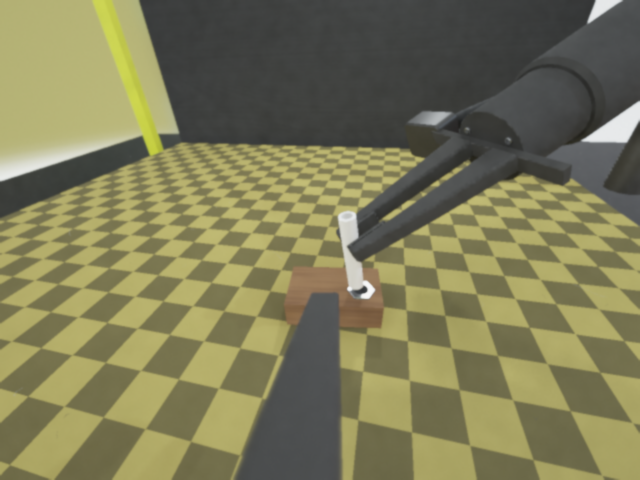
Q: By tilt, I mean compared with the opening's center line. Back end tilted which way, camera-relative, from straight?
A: Toward the camera.
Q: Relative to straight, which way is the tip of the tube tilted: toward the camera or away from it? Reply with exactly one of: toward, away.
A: away
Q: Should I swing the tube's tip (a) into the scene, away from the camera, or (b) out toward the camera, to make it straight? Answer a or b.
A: b
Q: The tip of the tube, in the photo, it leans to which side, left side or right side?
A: right
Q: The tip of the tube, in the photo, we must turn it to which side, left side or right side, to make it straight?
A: left
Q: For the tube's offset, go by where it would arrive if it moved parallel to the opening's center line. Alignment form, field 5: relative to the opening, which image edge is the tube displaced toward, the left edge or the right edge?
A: Left edge
